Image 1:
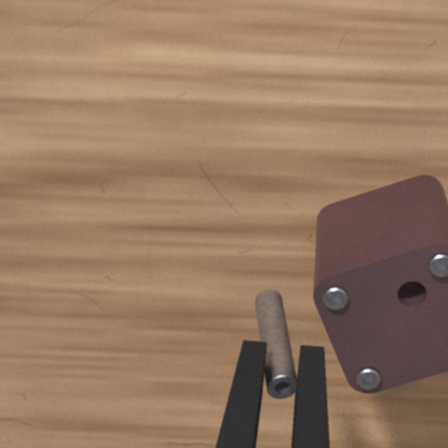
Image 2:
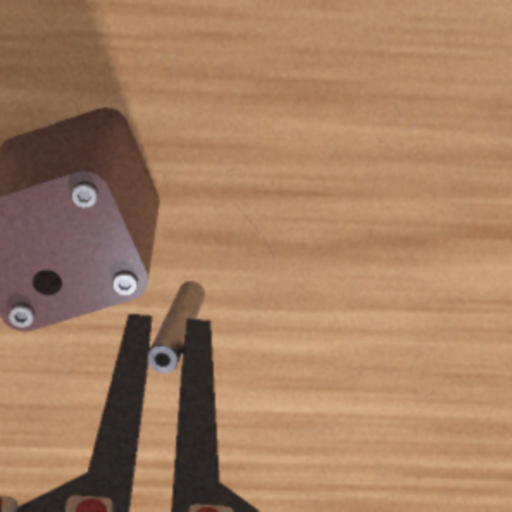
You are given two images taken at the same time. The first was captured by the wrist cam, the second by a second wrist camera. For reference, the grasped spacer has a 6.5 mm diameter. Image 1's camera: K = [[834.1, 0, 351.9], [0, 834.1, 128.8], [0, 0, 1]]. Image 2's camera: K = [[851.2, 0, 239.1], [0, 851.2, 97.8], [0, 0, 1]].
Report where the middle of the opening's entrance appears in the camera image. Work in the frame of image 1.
[412, 294]

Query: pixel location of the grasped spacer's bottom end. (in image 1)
[268, 300]

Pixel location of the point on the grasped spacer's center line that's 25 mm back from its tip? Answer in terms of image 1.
[280, 374]

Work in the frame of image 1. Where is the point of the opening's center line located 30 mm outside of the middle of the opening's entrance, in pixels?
[424, 371]

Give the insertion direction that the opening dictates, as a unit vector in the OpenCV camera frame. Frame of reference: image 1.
[-0.02, -0.35, 0.94]

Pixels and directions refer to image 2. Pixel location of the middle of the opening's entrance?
[47, 282]

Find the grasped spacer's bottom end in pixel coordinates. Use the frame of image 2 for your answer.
[191, 293]

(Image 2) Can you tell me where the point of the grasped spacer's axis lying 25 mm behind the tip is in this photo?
[166, 349]

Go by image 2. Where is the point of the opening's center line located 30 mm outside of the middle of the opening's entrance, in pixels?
[19, 363]

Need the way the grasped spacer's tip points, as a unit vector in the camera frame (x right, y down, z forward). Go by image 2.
[0.15, -0.24, 0.96]

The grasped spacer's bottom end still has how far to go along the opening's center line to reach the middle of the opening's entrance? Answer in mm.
3.8 mm

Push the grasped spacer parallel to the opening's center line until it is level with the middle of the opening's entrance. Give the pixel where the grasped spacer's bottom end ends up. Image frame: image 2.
[192, 284]

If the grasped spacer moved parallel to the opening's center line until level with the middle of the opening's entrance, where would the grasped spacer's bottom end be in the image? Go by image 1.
[269, 292]

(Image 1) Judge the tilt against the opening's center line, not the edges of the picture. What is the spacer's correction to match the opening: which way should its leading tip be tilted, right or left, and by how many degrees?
Right, 10 degrees

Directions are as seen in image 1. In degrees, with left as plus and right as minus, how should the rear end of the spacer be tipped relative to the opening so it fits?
+10°

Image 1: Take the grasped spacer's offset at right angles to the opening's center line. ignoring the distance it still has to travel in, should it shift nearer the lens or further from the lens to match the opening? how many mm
further from the lens, 1.1 mm

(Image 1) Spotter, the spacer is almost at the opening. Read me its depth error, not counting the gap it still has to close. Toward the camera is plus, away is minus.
+1.1 mm

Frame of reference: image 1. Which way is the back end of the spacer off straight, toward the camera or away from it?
Away from the camera, by 6°.

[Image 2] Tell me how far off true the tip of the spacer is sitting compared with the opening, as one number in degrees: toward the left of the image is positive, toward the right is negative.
-11°

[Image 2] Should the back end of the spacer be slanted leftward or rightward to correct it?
It should be slanted rightward.
